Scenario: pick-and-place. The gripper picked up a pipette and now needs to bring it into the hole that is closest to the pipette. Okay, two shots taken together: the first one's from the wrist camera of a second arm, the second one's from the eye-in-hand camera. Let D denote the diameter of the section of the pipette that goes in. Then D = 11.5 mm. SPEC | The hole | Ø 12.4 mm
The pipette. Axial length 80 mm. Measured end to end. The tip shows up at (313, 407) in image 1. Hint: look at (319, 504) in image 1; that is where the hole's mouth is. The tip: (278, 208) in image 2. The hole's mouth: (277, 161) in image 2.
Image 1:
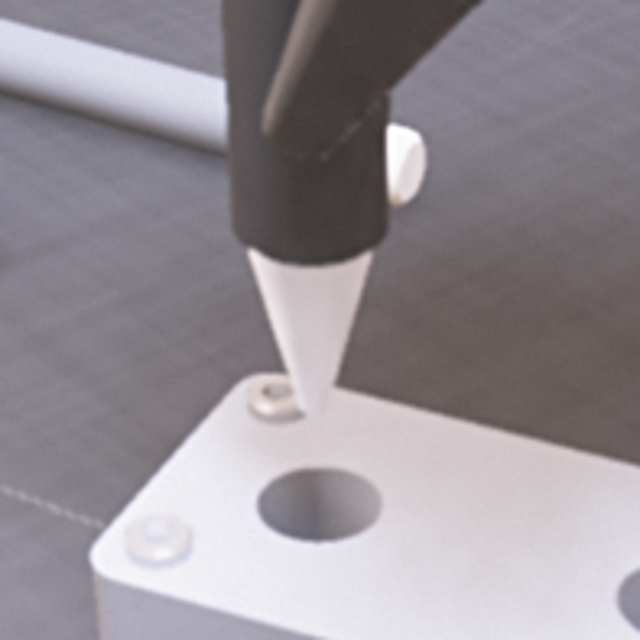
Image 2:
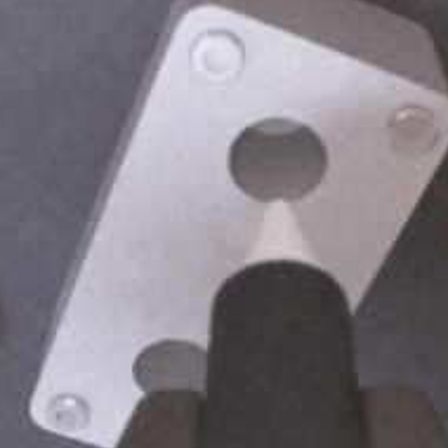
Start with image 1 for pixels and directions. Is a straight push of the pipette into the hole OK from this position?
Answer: Yes. It's lined up and straight, so slide it straight in.
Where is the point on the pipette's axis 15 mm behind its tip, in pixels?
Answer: (311, 272)
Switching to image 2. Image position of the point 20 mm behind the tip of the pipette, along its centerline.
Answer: (280, 315)
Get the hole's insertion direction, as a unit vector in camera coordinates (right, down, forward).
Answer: [-0.02, -0.53, 0.85]
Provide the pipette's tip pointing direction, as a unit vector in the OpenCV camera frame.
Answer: [-0.01, -0.53, 0.85]
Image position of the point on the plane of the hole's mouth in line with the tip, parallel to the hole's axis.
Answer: (277, 158)
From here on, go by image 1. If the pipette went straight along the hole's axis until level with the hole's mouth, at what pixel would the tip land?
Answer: (315, 504)
